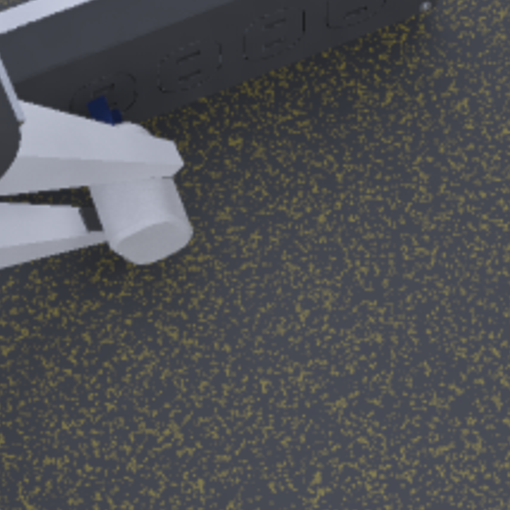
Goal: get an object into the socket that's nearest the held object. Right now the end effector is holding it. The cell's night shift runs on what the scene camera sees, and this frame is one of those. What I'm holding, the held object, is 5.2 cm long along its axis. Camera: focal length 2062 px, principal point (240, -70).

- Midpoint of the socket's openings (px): (103, 99)
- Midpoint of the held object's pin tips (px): (102, 105)
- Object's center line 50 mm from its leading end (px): (151, 237)
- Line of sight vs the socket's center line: 62°
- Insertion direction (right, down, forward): [-0.40, -0.76, 0.51]
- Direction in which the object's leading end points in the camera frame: [-0.34, -0.80, 0.50]
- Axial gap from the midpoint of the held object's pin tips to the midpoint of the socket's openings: 2.5 mm
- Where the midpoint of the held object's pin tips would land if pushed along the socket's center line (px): (99, 99)
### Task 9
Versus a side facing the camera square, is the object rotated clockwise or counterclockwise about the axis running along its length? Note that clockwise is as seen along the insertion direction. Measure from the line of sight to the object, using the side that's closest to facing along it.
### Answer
Counterclockwise
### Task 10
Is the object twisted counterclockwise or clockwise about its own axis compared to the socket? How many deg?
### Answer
Counterclockwise, 19°
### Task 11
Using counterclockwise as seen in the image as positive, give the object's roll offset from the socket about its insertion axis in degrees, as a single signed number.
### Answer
19
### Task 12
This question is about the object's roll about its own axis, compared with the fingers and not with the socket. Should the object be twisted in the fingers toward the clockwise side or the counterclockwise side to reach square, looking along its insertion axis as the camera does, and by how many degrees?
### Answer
the counterclockwise side, 31 degrees
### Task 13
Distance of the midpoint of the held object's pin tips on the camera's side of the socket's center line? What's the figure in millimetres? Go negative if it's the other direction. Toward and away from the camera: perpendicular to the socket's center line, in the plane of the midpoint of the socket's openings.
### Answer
1.3
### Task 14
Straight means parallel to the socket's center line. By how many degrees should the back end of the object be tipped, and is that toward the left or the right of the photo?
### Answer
4°, toward the right.
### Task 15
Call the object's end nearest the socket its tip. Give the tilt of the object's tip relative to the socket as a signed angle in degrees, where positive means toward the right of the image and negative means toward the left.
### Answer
+4°
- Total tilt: 4°
